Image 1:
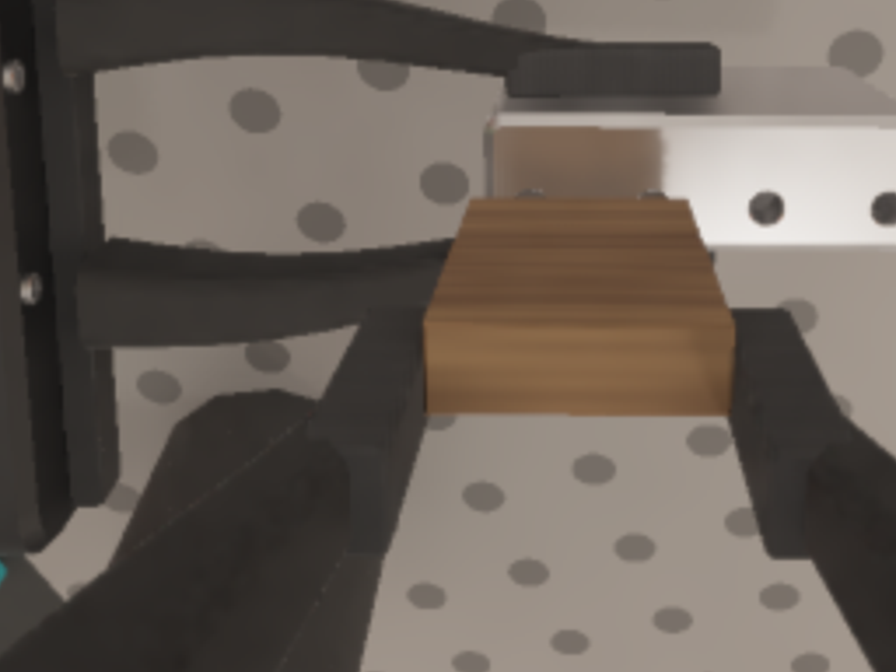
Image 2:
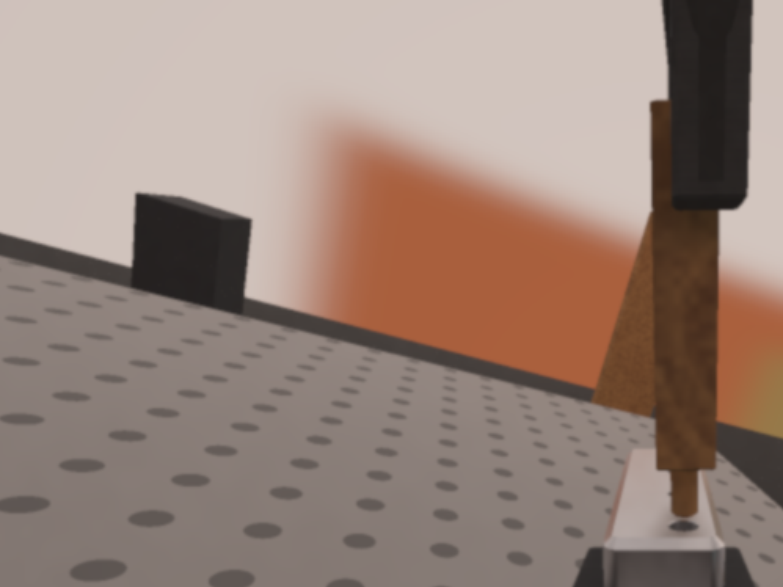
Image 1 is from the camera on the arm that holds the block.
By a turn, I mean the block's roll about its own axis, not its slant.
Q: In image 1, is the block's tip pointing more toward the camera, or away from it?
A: away
